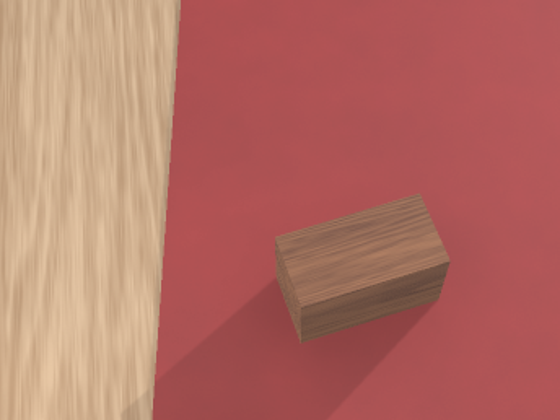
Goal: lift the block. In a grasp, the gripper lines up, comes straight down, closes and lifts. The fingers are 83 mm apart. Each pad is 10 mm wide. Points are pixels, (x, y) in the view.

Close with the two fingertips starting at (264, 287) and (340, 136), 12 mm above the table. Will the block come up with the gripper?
No
